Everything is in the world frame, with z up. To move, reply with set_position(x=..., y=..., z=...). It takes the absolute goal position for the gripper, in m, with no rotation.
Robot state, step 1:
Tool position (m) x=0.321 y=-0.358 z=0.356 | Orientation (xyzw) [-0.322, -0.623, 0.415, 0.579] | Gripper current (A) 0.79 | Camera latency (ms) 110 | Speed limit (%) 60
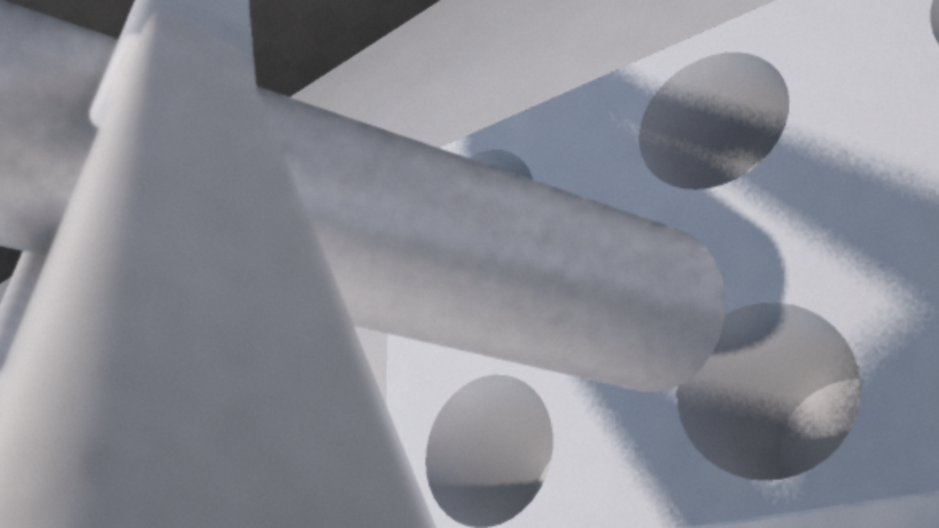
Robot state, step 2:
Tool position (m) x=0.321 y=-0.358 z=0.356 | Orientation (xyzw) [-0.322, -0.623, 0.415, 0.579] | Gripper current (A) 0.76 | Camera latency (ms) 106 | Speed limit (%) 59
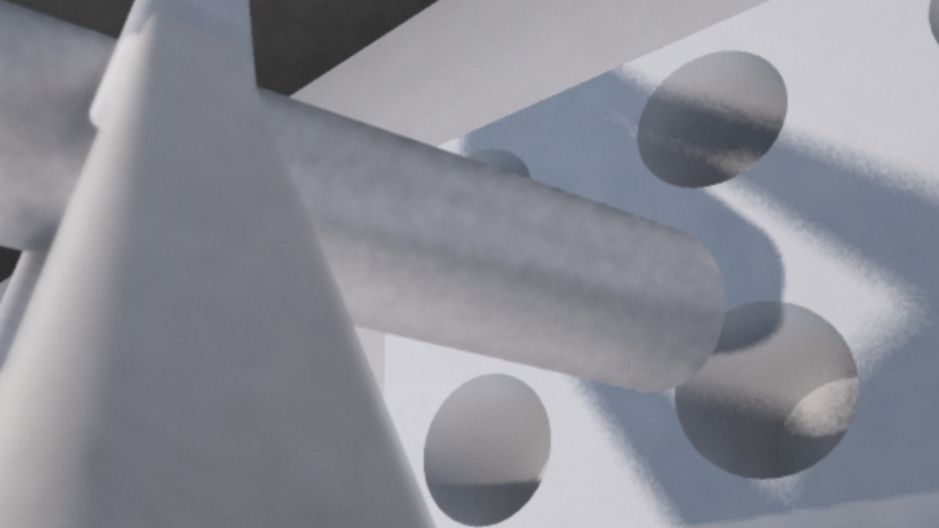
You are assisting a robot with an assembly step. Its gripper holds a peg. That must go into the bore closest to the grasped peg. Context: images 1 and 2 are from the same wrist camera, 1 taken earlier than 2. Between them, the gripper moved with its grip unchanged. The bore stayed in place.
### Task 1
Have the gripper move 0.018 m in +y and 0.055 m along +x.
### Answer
set_position(x=0.376, y=-0.340, z=0.356)
